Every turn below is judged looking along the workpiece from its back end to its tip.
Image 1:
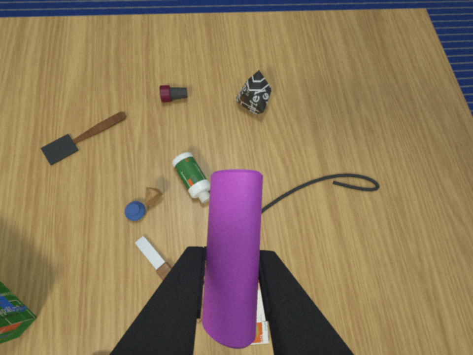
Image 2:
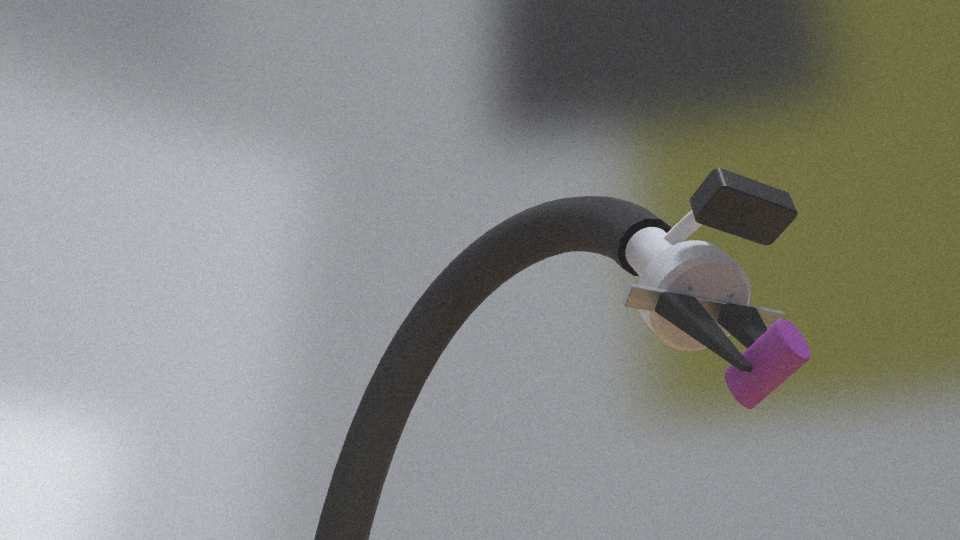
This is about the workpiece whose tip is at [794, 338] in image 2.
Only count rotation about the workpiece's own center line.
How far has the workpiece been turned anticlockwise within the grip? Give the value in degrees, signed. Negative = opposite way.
-16
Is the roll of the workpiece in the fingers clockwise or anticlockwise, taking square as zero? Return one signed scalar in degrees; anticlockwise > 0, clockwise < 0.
-16
